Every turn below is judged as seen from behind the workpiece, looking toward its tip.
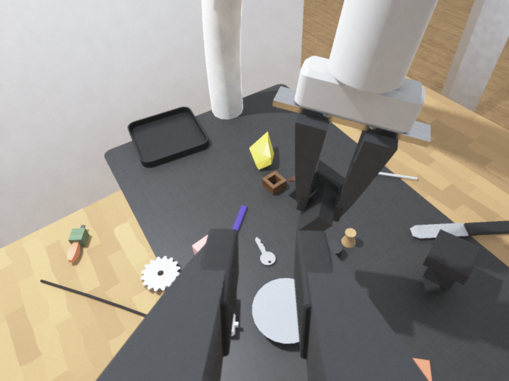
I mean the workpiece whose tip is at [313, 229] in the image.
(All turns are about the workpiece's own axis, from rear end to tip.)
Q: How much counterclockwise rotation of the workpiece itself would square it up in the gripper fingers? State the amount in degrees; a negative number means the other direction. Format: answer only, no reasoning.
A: -28
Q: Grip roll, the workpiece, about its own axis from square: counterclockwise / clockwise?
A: counterclockwise
